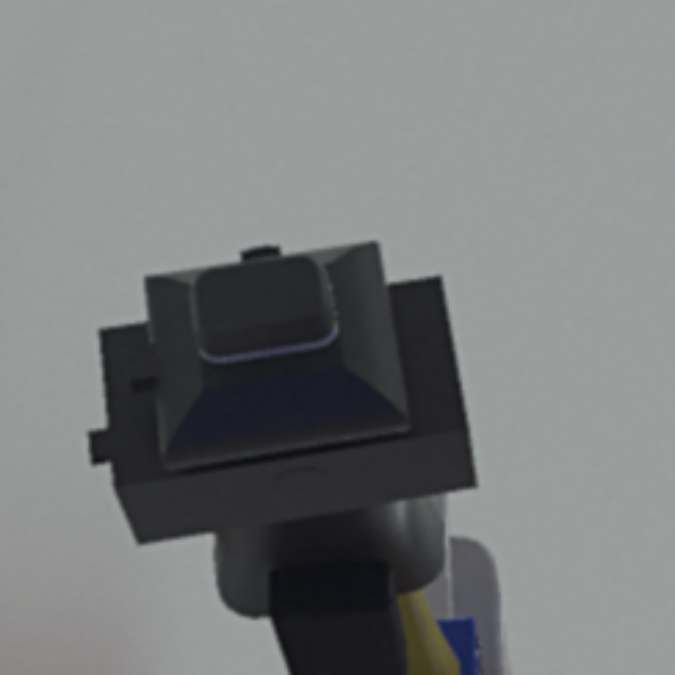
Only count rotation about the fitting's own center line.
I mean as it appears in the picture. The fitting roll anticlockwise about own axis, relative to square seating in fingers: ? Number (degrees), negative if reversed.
6
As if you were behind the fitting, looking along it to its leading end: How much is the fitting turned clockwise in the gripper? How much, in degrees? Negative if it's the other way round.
6
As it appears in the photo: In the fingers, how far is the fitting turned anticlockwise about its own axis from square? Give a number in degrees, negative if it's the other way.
6
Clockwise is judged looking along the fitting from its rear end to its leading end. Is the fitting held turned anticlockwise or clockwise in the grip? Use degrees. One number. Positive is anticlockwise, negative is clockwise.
-6
